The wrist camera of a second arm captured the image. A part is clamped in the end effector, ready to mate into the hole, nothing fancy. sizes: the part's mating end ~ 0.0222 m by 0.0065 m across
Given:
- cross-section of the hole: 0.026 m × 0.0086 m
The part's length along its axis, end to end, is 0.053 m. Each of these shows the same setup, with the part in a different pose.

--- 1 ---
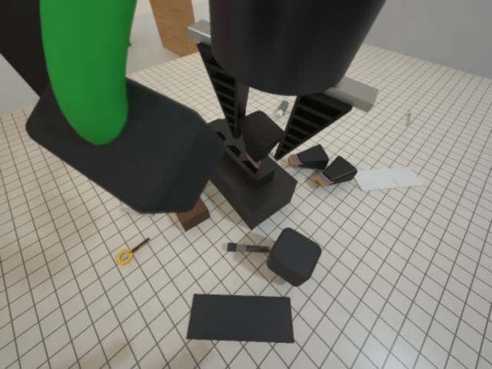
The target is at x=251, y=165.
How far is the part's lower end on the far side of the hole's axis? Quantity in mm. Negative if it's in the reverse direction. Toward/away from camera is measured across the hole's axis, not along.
-0.5
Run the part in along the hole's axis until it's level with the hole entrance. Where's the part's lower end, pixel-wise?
x=253, y=166
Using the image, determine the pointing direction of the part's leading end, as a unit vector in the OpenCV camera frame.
[-0.10, 0.48, 0.87]

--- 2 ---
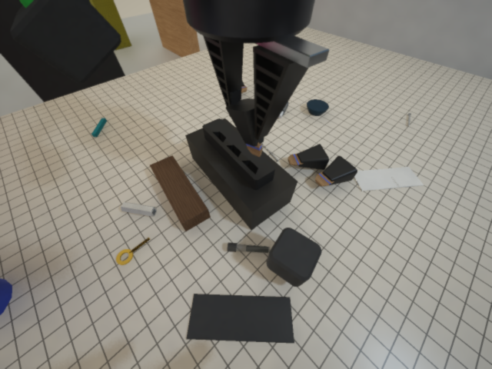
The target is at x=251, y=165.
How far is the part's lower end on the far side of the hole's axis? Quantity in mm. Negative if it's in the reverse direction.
+4.1
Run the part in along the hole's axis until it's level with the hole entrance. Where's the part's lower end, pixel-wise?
x=256, y=163
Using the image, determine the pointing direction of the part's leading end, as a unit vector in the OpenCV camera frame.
[0.23, 0.77, 0.59]

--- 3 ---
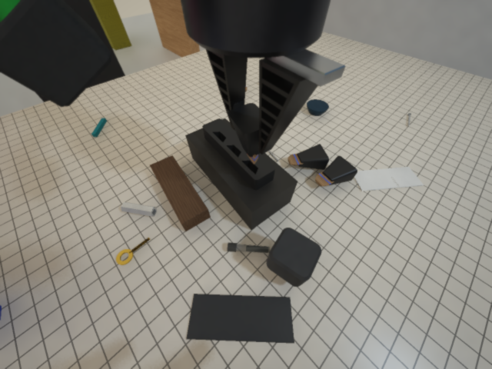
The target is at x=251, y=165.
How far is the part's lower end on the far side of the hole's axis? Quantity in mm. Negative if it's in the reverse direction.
-1.5
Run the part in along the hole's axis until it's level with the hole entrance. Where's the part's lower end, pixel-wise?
x=252, y=166
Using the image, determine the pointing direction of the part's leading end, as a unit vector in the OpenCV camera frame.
[0.08, 0.57, 0.82]

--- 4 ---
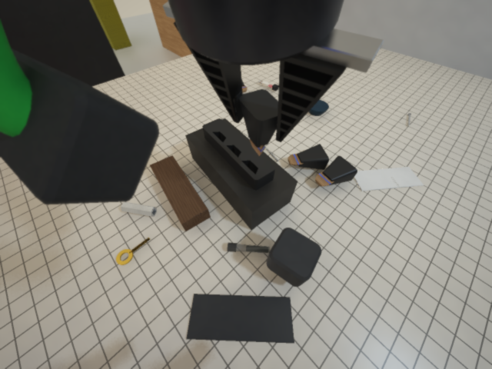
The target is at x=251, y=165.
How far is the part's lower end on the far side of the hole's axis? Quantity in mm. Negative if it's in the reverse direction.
-0.6
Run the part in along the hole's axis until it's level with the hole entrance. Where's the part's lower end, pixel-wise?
x=256, y=166
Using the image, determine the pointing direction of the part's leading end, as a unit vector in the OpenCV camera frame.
[-0.02, 0.56, 0.83]

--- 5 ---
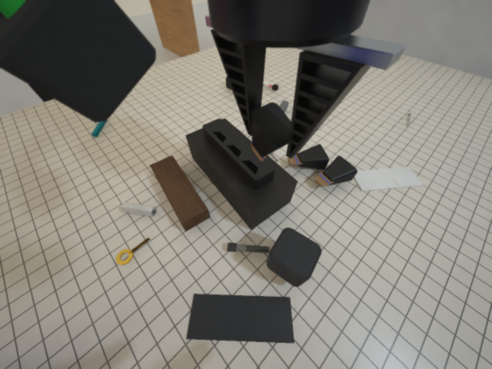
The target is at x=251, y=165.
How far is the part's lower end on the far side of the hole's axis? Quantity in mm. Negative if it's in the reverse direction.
-0.7
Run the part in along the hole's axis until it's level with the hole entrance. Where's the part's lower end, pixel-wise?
x=256, y=166
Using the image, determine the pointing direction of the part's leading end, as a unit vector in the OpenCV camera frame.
[-0.21, 0.29, 0.93]

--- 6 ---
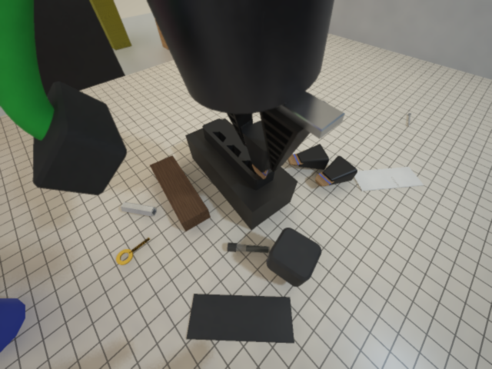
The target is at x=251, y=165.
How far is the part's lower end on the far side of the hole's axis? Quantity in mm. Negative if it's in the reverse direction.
-12.0
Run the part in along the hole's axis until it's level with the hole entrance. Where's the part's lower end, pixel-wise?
x=260, y=174
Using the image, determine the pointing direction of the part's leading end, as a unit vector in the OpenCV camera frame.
[0.00, 0.61, 0.79]

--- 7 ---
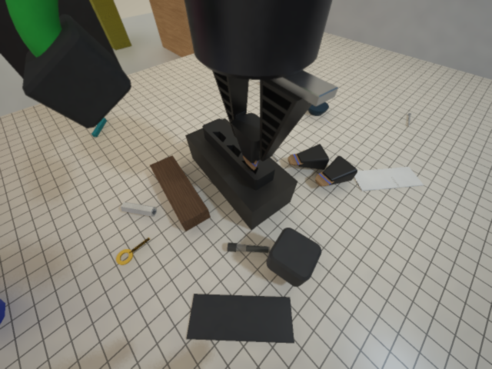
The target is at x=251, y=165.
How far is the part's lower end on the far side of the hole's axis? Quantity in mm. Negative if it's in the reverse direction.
0.0
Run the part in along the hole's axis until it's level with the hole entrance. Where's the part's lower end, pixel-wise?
x=251, y=165
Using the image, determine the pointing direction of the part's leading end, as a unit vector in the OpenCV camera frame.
[0.00, 0.59, 0.80]

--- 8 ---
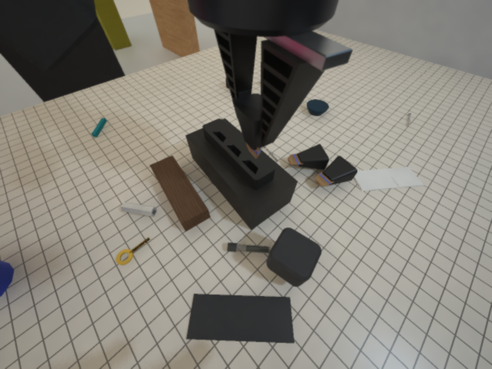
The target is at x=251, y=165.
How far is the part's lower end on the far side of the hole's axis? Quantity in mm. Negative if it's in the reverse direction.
-2.8
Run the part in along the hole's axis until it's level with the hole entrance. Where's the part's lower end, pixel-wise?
x=253, y=167
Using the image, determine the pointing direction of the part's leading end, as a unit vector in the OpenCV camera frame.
[0.02, 0.61, 0.79]
